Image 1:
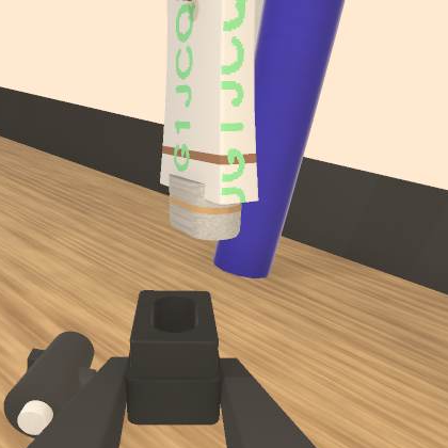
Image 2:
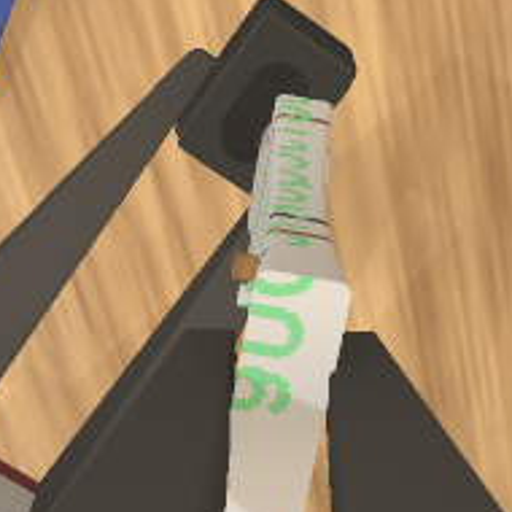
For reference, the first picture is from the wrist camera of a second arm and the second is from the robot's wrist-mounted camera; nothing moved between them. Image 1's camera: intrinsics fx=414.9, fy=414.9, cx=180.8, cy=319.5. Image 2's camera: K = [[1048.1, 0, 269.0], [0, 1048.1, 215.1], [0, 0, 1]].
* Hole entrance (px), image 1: (174, 312)
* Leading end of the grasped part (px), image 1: (203, 228)
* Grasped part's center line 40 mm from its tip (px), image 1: (206, 29)
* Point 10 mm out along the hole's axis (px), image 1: (175, 277)
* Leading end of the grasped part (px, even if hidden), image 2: (289, 172)
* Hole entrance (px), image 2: (264, 113)
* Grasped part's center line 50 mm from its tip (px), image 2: (283, 285)
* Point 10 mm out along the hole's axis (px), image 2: (262, 127)
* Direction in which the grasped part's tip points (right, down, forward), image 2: [0.03, -0.34, 0.94]
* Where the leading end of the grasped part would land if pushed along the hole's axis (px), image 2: (289, 135)
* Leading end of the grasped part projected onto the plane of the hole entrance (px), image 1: (199, 314)

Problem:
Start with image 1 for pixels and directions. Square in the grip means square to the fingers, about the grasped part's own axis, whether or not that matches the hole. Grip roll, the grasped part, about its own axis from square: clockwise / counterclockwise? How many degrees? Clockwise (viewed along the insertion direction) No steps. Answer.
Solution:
Clockwise, 9°

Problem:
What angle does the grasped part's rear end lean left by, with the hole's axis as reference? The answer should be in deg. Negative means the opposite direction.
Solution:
+1

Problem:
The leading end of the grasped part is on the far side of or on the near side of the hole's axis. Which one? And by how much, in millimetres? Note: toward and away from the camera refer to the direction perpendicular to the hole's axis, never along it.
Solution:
Near side, 1 mm

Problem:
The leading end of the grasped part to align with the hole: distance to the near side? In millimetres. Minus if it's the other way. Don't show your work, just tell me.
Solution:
-1

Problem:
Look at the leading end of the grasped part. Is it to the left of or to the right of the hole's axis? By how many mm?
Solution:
Right, 7 mm

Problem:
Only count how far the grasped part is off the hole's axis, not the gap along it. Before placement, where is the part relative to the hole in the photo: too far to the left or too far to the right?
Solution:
It's too far to the right.

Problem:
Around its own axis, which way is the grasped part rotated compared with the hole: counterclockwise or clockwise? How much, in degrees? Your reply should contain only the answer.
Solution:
Counterclockwise, 26°

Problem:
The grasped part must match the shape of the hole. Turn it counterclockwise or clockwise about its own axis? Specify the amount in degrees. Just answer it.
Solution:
Clockwise, 26°
